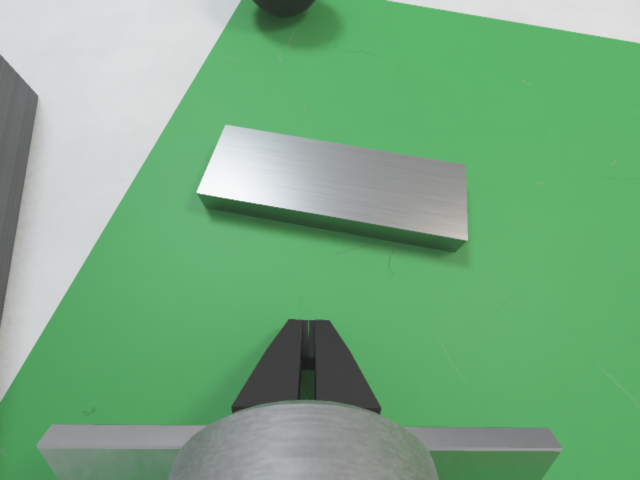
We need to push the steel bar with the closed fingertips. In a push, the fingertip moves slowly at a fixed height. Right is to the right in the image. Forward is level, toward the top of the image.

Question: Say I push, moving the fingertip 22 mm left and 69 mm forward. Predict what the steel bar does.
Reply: It slides, and turns clockwise by about 15° (seen from above).

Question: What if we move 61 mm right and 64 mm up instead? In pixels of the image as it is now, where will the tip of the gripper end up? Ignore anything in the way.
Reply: (565, 278)
